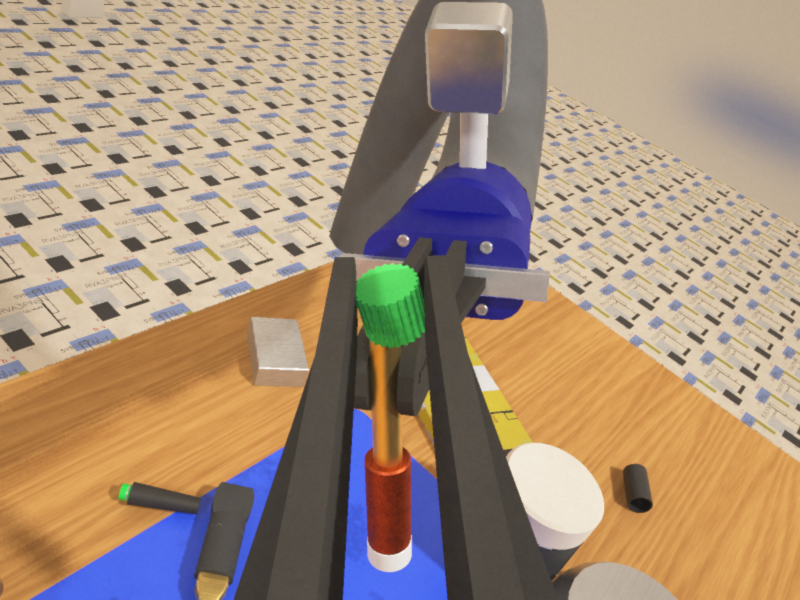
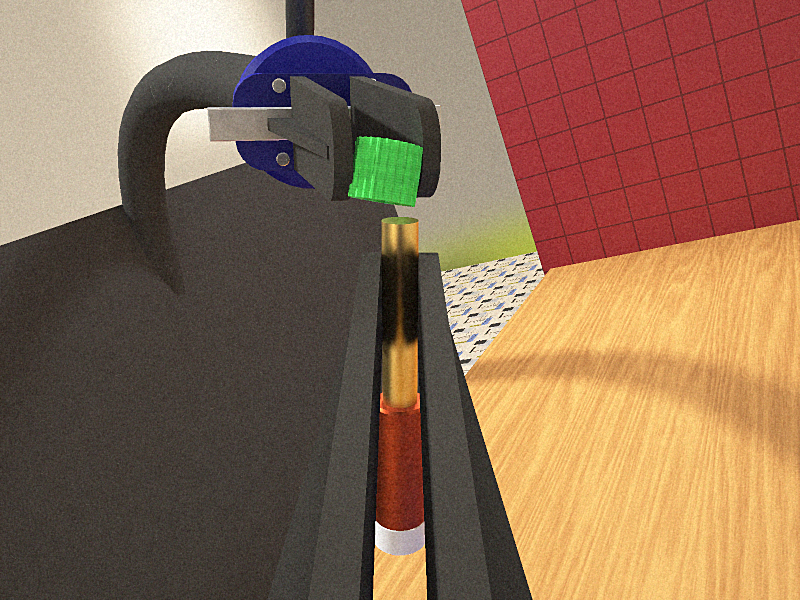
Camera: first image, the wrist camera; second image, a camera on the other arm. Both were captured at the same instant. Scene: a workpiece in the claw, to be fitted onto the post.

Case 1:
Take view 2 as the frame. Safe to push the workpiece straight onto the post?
No. Swing the workpiece's tail end 9 degrees to the left and 13 degrees nearer to the camera, pivoting on its leading end. Shift the workpiece 4.3 mm to the right and 5.5 mm nearer to the camera. Then push it straight on.
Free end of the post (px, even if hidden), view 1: (385, 324)
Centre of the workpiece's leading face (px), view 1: (397, 325)
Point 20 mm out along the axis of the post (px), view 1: (383, 253)
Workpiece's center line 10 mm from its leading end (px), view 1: (388, 295)
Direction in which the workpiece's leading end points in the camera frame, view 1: [0.20, 0.75, 0.63]
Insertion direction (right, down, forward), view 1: [0.01, 0.87, 0.49]
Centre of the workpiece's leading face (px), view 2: (381, 201)
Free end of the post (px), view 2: (399, 220)
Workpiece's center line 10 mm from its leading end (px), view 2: (387, 158)
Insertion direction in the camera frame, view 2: [0.00, 0.95, 0.31]
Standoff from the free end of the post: 3.4 mm
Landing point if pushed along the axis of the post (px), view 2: (381, 215)
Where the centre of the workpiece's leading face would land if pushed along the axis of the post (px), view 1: (397, 337)
